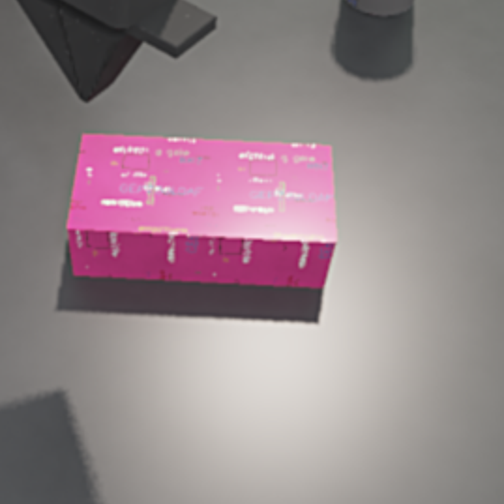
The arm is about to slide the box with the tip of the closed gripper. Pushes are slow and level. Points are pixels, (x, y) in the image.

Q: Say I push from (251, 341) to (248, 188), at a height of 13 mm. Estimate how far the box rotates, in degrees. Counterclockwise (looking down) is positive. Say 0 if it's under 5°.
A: 48

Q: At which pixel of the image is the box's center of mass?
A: (202, 210)

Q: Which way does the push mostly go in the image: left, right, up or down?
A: up
